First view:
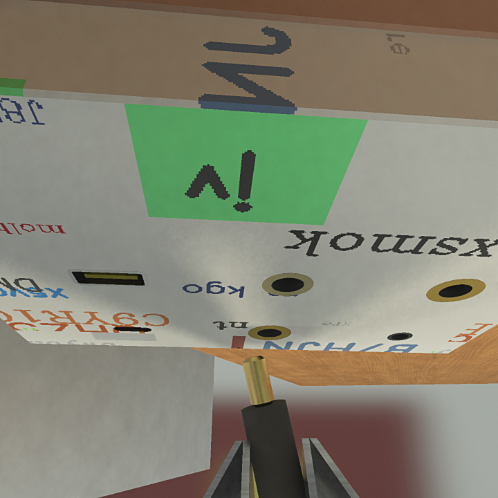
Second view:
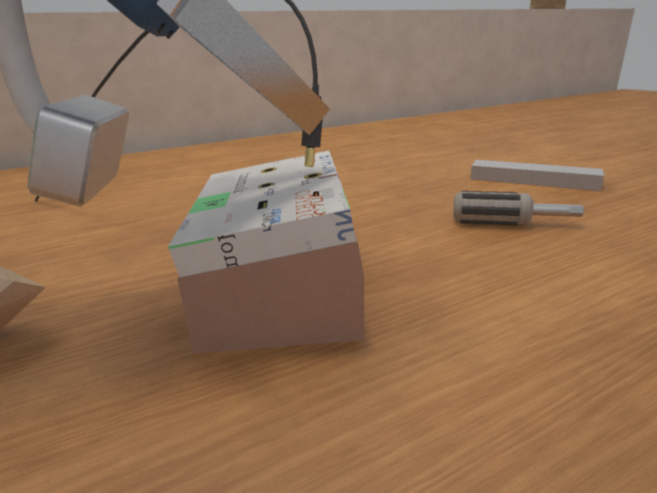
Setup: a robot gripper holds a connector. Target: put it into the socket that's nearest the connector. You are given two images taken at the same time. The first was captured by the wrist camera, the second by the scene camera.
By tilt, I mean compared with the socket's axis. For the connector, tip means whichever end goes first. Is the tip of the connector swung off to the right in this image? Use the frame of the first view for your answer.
No.
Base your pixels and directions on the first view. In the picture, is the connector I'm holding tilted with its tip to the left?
Yes
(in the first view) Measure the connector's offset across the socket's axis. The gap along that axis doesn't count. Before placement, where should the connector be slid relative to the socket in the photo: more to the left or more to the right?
It should be slid more to the right.
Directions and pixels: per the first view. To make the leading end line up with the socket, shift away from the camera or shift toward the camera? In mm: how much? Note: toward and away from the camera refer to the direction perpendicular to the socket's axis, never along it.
away, 2 mm
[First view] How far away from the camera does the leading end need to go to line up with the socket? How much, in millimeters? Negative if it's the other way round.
2
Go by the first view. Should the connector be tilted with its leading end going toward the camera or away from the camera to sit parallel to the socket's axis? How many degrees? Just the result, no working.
away, 19°
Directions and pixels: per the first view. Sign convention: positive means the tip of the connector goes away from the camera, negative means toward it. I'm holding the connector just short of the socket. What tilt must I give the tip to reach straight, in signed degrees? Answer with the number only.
19
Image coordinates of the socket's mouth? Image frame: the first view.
[269, 333]
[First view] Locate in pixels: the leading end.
[253, 357]
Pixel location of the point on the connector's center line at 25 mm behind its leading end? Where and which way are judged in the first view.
[277, 470]
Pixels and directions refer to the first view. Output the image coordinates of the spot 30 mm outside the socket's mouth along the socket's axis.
[273, 471]
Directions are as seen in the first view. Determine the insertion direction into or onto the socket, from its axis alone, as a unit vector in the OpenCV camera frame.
[0.00, -0.86, 0.52]
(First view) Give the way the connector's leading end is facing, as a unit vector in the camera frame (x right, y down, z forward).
[-0.21, -0.95, 0.22]
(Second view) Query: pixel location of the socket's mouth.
[313, 175]
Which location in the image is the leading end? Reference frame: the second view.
[309, 167]
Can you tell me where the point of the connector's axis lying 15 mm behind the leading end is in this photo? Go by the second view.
[311, 139]
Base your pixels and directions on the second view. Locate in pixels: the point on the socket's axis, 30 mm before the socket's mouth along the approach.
[301, 122]
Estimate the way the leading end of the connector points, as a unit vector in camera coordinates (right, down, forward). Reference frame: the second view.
[-0.09, 0.98, 0.18]
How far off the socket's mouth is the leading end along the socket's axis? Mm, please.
6 mm
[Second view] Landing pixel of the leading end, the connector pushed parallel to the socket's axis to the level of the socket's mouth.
[311, 178]
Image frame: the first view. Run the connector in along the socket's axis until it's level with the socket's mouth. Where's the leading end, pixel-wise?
[252, 330]
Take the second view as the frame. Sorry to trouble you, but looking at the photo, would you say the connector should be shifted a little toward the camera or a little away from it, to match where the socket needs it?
away
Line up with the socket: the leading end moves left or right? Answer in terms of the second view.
right
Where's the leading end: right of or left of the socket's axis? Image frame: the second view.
left
